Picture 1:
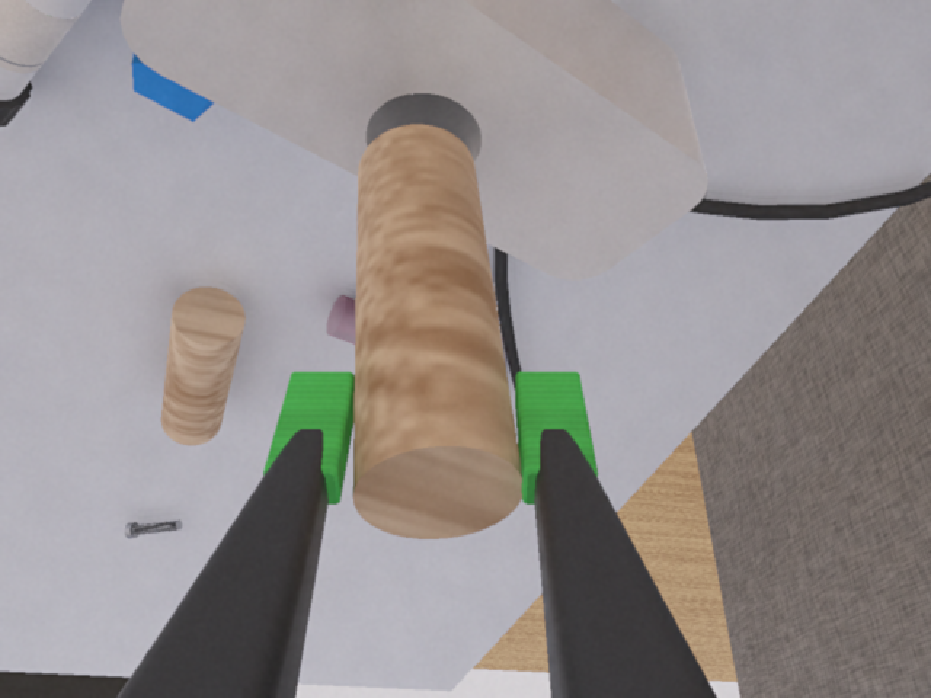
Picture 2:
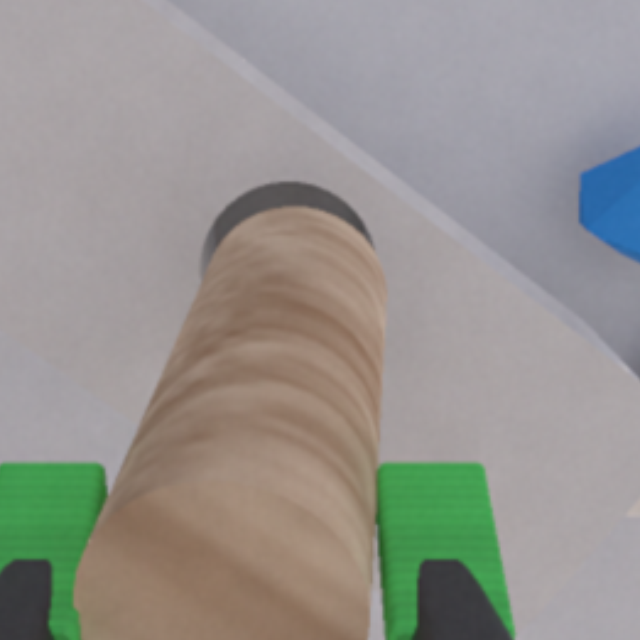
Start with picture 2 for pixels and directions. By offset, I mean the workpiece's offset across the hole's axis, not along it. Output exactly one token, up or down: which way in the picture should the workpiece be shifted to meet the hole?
up
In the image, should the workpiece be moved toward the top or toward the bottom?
Top
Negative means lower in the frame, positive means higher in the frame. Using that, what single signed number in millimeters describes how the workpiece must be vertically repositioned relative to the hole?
+1.1 mm
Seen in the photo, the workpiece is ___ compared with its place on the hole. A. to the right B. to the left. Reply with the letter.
A
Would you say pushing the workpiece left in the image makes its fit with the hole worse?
No
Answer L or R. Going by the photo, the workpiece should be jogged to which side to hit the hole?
L
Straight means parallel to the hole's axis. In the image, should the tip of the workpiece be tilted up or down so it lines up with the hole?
down
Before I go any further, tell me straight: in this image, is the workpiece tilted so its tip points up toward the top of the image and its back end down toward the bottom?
Yes
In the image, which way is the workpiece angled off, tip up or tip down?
Tip up
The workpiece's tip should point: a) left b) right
a
